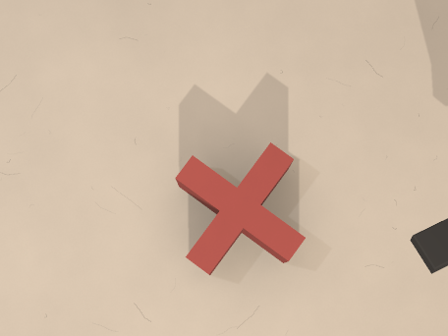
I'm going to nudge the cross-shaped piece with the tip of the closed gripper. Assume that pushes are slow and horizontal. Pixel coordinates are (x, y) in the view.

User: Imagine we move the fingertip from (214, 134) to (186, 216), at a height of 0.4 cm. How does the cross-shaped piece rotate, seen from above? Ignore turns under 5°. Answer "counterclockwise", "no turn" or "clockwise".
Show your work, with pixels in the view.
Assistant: In the view, it goes mostly down.
The center of mass is at (239, 211).
The push's line passes left of the center of mass.
Pushing down, left of the center of mass, turns it counterclockwise.
Answer: counterclockwise
